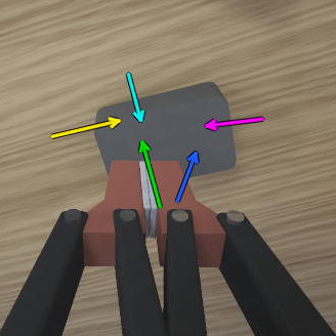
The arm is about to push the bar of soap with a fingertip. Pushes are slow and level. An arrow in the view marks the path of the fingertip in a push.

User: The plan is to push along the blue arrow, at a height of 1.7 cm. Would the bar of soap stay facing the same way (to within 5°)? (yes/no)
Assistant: no
